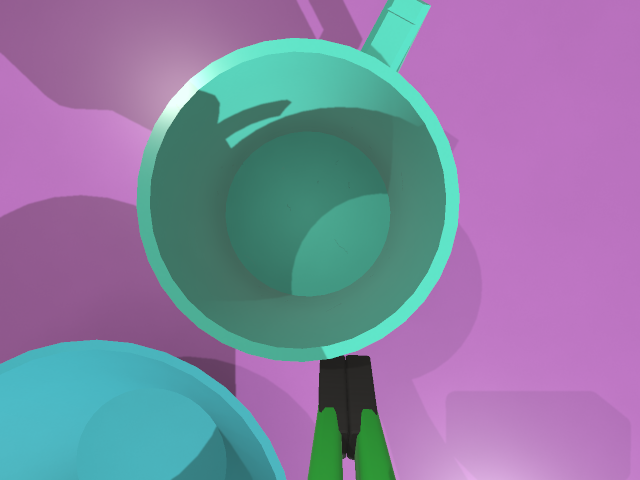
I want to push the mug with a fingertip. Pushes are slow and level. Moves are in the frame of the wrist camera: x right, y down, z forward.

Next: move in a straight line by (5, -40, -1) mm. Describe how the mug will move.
It slides, and turns counterclockwise by about 10° (seen from above).

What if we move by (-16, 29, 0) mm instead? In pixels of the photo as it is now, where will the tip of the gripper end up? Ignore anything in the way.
(295, 453)

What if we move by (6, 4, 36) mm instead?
(351, 348)

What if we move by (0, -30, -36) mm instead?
(353, 292)
